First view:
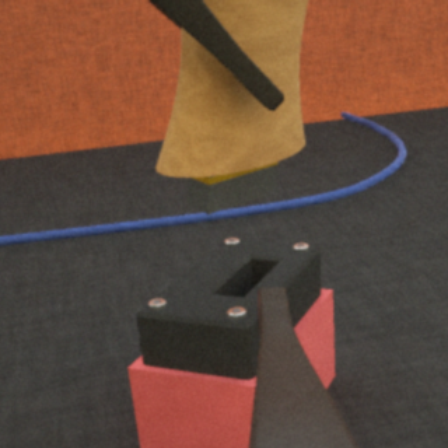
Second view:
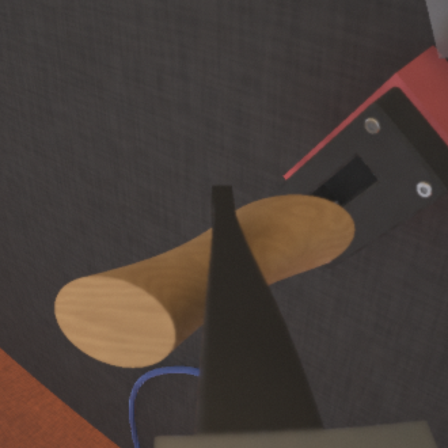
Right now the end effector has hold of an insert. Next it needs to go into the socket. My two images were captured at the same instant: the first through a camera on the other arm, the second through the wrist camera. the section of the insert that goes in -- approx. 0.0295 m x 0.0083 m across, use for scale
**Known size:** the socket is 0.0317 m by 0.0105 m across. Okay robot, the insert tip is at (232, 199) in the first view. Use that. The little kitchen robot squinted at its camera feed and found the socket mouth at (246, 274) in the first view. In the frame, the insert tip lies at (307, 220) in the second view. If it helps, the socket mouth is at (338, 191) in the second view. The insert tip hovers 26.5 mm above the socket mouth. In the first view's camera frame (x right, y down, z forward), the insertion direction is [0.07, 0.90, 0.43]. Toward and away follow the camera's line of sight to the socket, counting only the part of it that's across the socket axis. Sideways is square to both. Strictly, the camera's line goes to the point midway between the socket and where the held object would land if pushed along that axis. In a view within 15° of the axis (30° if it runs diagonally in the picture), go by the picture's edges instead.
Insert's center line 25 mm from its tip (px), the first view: (238, 115)
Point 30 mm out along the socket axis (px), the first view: (239, 181)
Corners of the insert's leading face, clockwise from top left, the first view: (188, 206), (253, 185), (272, 193), (208, 214)
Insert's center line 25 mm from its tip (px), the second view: (251, 249)
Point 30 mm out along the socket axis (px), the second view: (290, 234)
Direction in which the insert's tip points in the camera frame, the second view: [0.73, -0.29, 0.62]
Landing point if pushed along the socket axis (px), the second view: (349, 182)
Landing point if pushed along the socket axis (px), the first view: (239, 282)

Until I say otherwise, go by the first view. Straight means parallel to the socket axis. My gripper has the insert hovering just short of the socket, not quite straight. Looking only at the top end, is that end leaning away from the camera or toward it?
Toward the camera.

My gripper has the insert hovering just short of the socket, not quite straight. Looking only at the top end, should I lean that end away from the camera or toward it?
Away from the camera.

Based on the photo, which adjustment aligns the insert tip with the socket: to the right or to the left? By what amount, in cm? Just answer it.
0.26 cm right

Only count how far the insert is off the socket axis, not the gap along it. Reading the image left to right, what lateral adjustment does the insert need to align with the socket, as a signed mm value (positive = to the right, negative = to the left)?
+2.6 mm

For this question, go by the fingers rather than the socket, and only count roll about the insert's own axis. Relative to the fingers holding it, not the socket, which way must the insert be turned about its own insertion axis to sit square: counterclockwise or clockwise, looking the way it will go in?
Clockwise

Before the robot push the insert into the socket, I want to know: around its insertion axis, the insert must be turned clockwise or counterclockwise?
Counterclockwise

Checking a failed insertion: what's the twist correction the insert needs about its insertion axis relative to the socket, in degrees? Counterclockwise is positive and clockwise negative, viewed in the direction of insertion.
18.6°

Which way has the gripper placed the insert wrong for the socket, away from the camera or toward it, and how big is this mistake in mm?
Toward the camera, 5.8 mm.

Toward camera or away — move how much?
5.8 mm away from the camera.

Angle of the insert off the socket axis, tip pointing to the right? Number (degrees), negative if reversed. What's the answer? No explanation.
-8.9

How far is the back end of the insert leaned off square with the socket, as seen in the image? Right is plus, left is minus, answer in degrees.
8.9°
